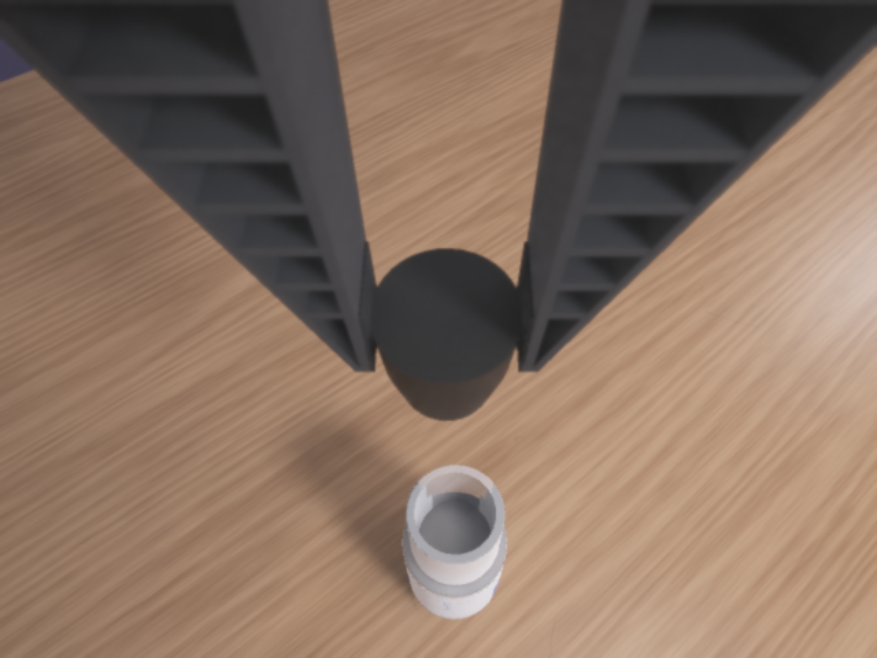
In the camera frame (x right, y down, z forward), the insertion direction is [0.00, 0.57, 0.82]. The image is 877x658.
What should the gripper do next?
Tilt the gripped stopper's upper end 6° away from the camera, pivoting on its leading end. Move the gripped stopper 2 mm right and 4 mm toward the camera. Then push it straight in.
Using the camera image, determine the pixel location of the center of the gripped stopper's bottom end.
(446, 376)
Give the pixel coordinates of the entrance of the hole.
(455, 512)
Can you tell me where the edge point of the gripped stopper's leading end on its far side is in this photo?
(447, 334)
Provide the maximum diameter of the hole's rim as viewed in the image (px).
82 px
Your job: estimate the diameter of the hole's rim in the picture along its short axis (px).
81 px
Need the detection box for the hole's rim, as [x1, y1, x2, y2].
[414, 472, 496, 554]
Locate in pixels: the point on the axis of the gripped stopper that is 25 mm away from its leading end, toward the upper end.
(446, 320)
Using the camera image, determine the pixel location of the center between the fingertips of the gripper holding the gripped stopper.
(446, 336)
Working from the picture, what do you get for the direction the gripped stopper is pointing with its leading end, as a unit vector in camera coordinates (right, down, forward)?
[0.00, 0.48, 0.88]
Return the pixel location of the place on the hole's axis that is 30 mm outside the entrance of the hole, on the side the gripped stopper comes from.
(456, 478)
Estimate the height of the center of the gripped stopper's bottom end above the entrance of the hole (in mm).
81 mm
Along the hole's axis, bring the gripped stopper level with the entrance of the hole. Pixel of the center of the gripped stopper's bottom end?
(447, 500)
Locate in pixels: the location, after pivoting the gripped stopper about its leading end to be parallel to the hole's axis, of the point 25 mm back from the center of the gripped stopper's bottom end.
(446, 307)
